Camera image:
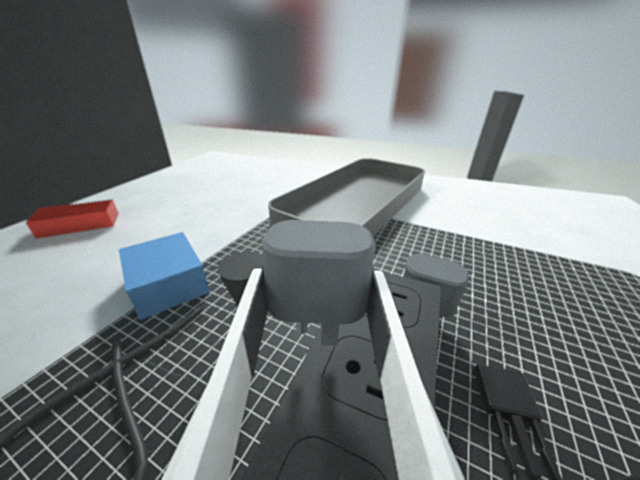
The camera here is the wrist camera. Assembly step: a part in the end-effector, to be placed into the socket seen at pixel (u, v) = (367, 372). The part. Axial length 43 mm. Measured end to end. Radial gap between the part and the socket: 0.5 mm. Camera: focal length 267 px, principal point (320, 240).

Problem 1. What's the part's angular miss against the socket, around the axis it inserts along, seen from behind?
21 degrees counterclockwise

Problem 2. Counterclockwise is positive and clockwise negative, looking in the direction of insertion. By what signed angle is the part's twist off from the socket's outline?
+21°

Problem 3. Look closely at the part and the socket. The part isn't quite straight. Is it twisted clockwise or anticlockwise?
anticlockwise

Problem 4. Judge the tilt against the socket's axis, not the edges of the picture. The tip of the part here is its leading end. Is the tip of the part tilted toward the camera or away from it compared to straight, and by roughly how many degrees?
Toward the camera, 4°

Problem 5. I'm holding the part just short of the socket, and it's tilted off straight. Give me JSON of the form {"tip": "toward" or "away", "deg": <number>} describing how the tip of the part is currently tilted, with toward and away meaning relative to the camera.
{"tip": "toward", "deg": 4}

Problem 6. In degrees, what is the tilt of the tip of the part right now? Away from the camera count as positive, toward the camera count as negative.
-4°

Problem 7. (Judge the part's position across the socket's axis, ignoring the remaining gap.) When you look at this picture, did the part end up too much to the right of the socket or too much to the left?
left

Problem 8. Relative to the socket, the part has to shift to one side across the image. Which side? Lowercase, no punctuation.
right

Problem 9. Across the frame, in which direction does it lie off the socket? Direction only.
left

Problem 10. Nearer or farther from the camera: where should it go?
nearer
